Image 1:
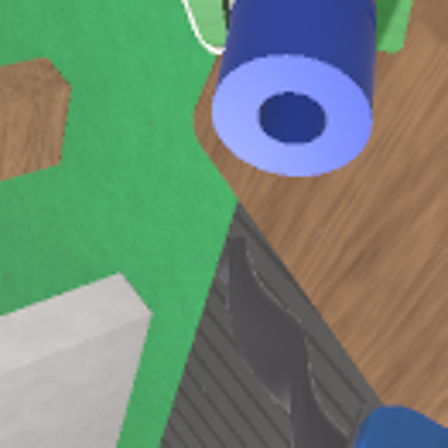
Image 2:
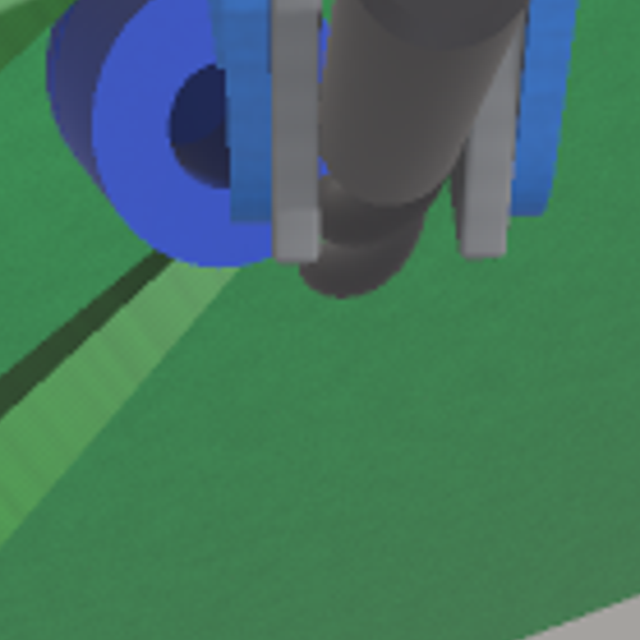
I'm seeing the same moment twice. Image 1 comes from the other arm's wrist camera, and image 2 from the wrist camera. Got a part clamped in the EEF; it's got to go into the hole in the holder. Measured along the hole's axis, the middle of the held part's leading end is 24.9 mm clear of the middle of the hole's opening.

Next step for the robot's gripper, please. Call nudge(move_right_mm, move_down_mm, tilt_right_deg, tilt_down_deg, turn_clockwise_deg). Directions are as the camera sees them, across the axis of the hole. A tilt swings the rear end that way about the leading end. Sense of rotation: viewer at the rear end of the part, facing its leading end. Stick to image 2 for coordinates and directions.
nudge(-3.0, -3.8, 12, 24, 0)

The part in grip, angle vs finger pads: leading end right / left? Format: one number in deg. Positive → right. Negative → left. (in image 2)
0

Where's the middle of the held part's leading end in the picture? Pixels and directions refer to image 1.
(232, 259)

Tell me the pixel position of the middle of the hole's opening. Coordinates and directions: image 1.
(292, 119)

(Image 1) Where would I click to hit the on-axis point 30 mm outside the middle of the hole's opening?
(269, 291)

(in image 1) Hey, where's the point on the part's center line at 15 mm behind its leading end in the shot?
(279, 355)

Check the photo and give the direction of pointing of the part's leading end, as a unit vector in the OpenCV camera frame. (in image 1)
[-0.43, -0.71, 0.56]

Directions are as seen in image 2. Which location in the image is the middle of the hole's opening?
(226, 126)

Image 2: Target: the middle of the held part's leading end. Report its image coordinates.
(351, 256)

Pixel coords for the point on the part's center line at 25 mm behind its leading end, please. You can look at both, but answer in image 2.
(373, 179)

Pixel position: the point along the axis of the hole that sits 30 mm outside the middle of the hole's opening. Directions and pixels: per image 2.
(329, 218)

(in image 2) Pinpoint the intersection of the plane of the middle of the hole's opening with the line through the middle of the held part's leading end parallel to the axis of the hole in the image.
(264, 176)

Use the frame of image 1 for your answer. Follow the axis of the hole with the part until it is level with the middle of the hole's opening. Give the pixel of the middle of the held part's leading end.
(255, 119)
